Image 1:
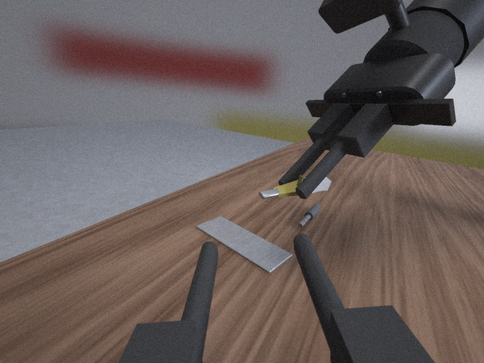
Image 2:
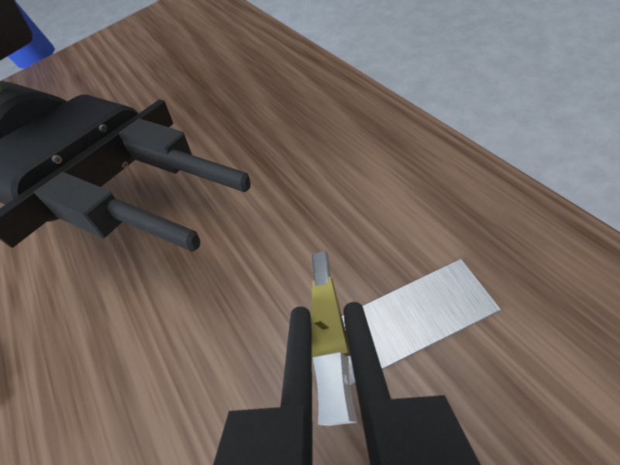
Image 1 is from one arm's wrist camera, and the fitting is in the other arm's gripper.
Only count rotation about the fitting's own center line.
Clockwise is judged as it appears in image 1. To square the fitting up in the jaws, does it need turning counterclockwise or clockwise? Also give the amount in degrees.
counterclockwise, 19 deg
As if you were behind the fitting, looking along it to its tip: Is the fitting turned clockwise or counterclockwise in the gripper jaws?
counterclockwise
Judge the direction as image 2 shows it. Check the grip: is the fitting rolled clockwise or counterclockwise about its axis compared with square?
counterclockwise
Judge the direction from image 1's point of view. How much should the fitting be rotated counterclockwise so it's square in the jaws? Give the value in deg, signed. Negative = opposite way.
19
